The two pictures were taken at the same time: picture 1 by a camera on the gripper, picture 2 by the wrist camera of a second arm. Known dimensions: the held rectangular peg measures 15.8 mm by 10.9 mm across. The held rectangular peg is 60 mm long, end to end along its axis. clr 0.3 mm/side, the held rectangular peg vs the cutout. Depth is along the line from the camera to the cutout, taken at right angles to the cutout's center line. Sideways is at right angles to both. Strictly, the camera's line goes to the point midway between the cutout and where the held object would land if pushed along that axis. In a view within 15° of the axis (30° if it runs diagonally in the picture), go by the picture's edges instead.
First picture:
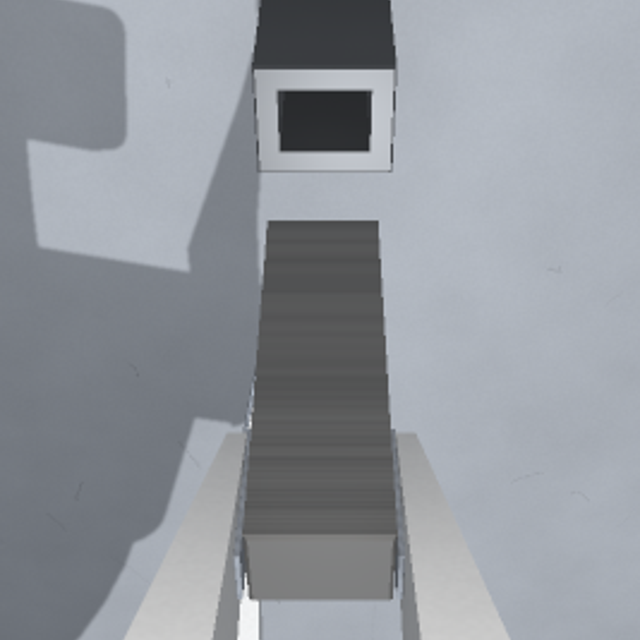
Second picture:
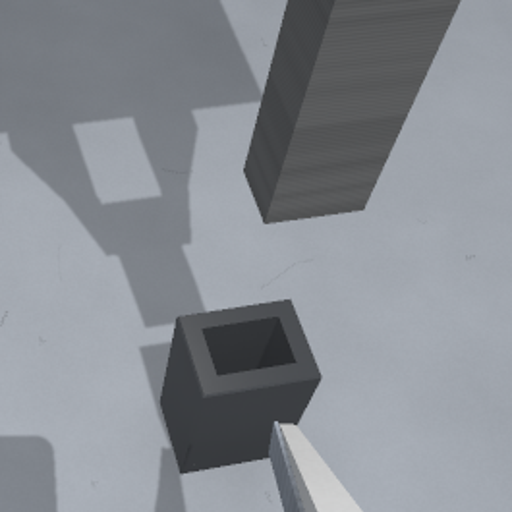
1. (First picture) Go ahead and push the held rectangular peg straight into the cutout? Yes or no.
Yes. It's lined up and straight, so push it straight in.
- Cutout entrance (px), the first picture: (324, 122)
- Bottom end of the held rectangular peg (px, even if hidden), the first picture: (323, 251)
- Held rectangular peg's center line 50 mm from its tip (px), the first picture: (321, 503)
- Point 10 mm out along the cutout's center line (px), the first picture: (324, 150)
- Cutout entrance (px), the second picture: (248, 345)
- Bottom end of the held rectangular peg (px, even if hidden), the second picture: (301, 192)
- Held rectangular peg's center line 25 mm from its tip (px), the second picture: (355, 43)
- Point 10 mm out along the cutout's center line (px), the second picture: (259, 314)
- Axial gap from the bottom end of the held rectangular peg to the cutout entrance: 40.6 mm
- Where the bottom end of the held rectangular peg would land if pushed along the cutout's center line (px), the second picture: (248, 345)
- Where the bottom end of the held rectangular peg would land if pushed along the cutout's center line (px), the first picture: (324, 122)
